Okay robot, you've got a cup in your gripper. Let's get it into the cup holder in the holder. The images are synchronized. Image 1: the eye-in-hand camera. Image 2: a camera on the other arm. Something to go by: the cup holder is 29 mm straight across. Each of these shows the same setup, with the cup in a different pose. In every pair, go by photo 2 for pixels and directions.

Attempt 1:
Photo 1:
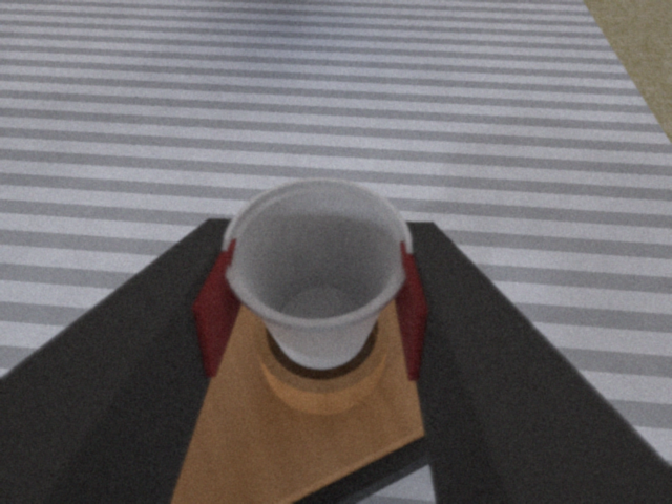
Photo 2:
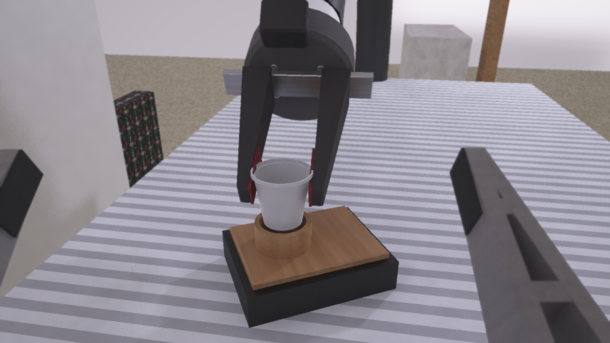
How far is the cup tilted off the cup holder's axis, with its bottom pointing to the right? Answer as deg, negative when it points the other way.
0
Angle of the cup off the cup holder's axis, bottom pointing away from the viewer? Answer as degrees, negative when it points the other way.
0
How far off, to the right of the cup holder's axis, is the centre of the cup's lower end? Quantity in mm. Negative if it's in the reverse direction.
0.0
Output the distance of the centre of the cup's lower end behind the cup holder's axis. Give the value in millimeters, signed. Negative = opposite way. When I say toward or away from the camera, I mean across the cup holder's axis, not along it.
0.0
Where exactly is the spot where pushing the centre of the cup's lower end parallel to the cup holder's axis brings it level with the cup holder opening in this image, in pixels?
(283,220)
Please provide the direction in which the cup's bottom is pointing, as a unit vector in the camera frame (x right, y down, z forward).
[0.00, 0.91, 0.42]

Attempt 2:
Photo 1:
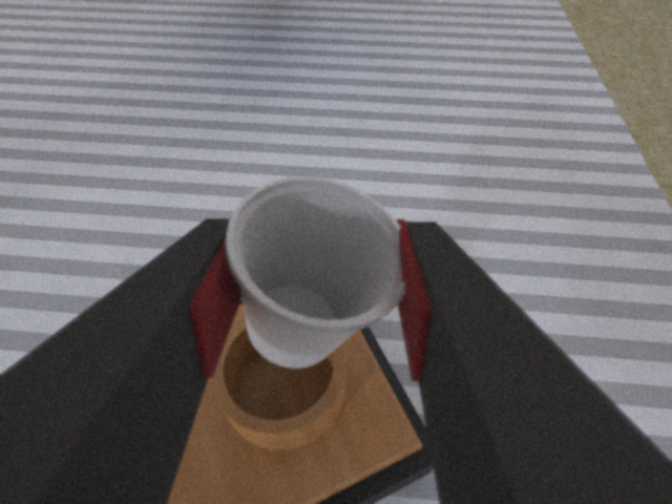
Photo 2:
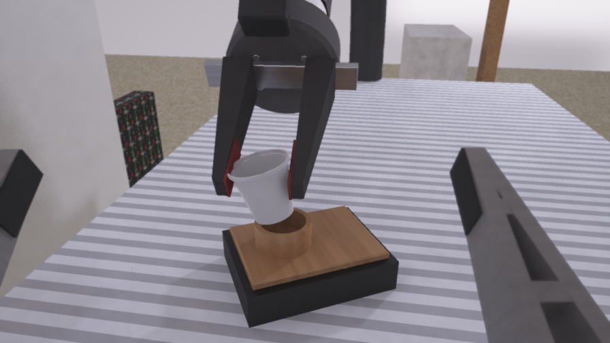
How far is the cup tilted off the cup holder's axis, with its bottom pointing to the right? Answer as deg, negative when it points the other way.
14
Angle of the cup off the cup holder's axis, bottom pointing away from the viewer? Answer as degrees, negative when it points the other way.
-2
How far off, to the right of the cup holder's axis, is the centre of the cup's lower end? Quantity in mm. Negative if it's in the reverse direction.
-5.1
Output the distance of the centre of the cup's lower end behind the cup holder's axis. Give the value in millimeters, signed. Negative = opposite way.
-6.2
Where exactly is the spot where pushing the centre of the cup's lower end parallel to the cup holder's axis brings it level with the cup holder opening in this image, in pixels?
(274,226)
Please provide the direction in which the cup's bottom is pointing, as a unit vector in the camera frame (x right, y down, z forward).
[0.25, 0.88, 0.40]

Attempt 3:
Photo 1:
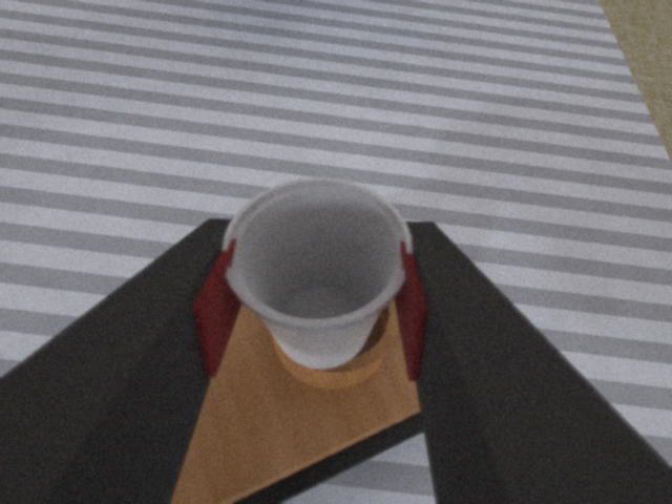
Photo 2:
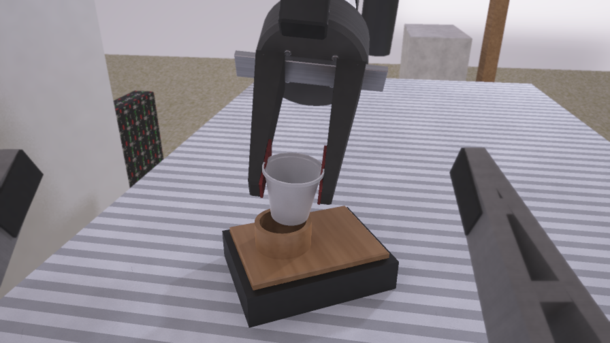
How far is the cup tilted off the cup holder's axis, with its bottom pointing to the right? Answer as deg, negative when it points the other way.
-4
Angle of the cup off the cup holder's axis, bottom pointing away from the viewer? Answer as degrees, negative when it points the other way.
6
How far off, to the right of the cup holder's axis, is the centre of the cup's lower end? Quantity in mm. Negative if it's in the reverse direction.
4.4
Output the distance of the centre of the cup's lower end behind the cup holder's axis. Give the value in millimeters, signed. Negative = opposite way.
5.3
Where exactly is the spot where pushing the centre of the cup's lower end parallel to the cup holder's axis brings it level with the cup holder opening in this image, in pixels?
(289,216)
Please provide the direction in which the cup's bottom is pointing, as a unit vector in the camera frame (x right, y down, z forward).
[-0.08, 0.85, 0.51]

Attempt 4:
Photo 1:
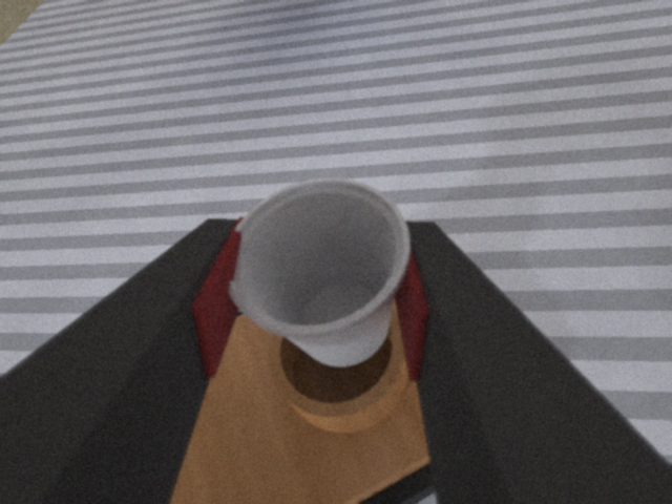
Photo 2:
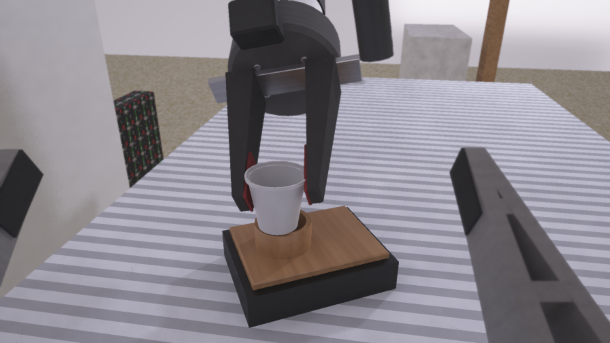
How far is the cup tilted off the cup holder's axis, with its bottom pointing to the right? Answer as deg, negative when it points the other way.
0
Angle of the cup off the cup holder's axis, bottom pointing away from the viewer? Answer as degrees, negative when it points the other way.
0
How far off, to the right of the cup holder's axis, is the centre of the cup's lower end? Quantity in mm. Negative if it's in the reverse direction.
-3.0
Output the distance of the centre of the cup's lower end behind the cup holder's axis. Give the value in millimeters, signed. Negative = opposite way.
-5.4
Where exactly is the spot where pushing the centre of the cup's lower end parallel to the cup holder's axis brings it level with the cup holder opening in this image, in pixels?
(278,225)
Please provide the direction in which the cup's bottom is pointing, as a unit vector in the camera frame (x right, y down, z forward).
[0.00, 0.91, 0.42]

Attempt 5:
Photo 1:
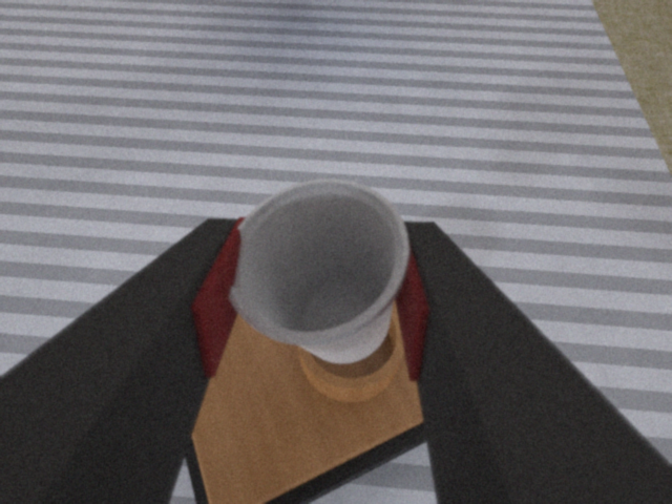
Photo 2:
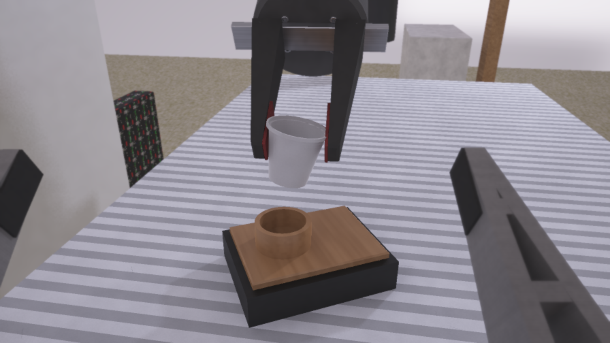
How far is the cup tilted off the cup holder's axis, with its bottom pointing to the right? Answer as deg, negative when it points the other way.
-11
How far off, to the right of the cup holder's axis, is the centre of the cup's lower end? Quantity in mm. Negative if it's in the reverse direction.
3.4
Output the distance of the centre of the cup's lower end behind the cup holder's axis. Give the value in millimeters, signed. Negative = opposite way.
6.1
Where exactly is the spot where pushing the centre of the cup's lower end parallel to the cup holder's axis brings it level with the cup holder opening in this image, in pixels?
(288,215)
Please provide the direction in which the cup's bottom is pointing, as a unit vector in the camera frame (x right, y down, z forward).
[-0.20, 0.89, 0.41]
